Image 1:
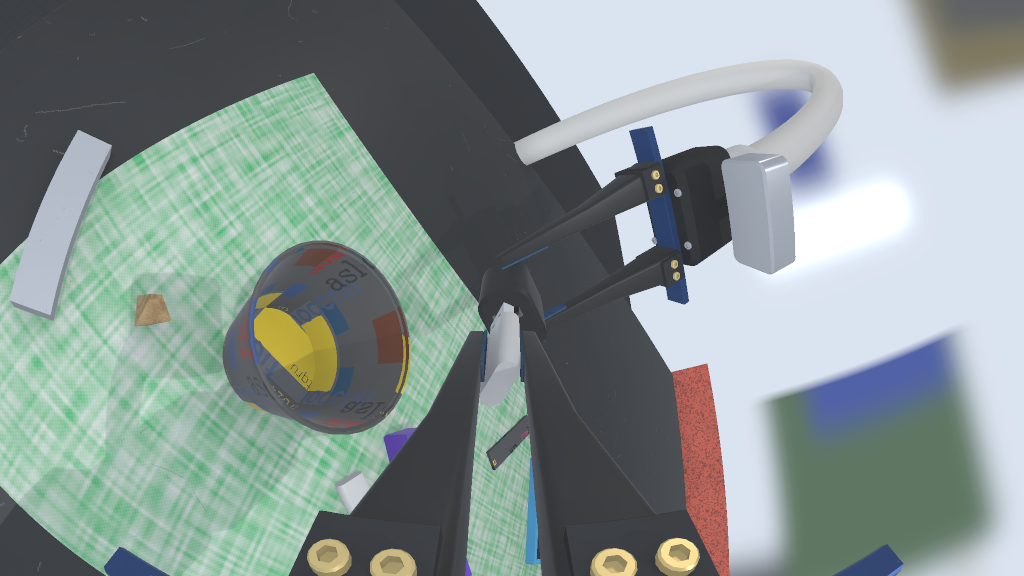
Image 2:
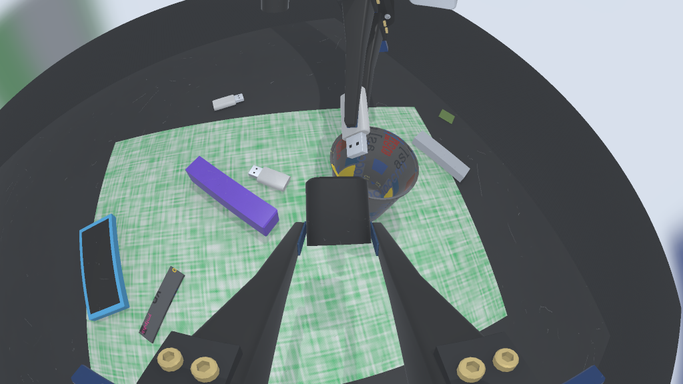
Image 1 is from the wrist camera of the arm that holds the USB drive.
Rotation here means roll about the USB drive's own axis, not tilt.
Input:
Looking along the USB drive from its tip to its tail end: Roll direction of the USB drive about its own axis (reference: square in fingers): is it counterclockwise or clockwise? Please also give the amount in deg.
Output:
Counterclockwise, 26°

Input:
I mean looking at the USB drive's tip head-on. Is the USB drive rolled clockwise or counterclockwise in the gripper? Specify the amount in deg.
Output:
Counterclockwise, 26°

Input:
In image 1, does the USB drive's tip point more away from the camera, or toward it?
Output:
Away

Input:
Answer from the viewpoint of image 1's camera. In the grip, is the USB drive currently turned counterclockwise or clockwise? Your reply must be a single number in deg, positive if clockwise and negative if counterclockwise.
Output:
26

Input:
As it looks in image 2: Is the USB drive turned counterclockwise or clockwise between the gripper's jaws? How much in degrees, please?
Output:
Counterclockwise, 26°
